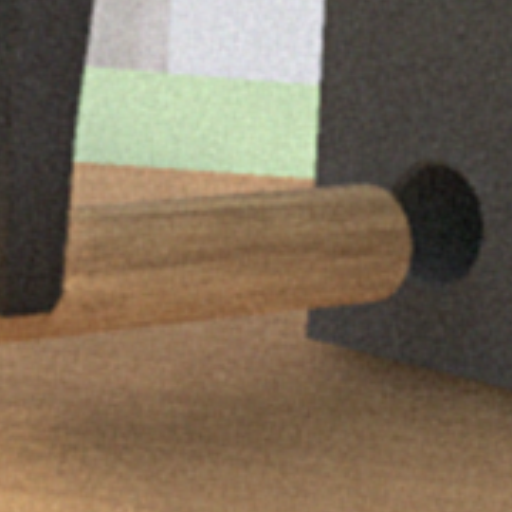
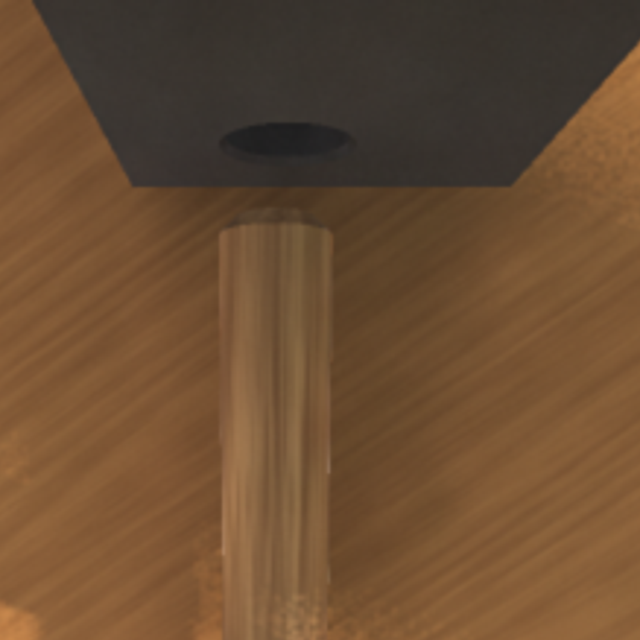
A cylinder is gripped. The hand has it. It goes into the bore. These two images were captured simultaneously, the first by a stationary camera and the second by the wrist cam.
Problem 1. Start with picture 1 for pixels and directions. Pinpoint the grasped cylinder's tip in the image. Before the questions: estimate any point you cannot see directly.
[380, 241]

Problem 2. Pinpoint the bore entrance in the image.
[433, 225]

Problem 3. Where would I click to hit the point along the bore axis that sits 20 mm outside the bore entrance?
[308, 237]

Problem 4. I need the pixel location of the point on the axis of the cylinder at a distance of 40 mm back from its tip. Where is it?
[109, 267]

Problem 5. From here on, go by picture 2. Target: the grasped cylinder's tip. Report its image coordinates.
[275, 218]

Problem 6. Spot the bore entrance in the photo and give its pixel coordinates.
[287, 145]

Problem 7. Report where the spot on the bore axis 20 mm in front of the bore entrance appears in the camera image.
[287, 332]

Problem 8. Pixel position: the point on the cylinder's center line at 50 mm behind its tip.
[275, 637]

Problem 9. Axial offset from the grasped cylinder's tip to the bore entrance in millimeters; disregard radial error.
7.2 mm

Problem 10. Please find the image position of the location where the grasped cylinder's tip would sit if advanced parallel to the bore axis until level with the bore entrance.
[275, 150]

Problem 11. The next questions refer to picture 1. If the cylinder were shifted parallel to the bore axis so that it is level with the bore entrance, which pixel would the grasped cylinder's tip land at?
[423, 237]

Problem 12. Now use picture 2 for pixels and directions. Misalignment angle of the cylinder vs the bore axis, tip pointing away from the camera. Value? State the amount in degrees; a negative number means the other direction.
-0.1

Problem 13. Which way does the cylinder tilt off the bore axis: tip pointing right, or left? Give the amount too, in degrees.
0.0°

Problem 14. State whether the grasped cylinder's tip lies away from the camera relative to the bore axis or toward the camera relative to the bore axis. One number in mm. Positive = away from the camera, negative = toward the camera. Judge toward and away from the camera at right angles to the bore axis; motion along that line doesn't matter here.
1.6

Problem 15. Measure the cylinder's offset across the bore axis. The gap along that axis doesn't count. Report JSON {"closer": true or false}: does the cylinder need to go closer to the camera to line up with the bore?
{"closer": true}

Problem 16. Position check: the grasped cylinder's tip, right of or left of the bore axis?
Left

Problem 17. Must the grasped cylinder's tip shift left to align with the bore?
No

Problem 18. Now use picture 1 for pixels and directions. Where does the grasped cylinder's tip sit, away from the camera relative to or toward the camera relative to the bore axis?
Away

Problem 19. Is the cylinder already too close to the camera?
No
